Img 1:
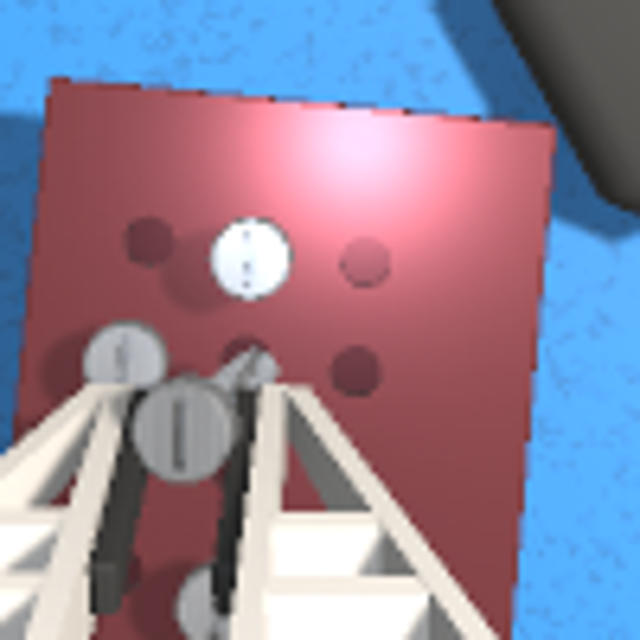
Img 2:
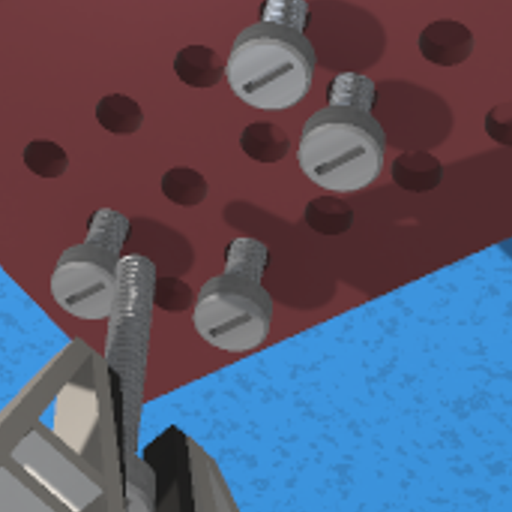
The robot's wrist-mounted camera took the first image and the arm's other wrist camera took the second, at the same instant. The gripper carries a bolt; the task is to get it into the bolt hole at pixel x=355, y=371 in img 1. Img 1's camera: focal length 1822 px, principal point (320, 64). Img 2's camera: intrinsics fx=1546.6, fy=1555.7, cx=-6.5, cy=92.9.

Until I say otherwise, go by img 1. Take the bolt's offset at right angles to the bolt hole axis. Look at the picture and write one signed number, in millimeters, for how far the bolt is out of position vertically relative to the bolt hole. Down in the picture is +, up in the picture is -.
-2.0 mm

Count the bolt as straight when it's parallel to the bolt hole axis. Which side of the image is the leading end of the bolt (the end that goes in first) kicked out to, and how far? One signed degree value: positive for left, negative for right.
-8°

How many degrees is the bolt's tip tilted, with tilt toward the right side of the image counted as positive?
8°

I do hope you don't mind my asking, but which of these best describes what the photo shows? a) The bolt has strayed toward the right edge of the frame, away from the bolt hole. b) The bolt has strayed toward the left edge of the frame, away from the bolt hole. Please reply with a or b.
b

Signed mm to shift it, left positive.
-8.8 mm

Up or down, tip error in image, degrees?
Up 2°
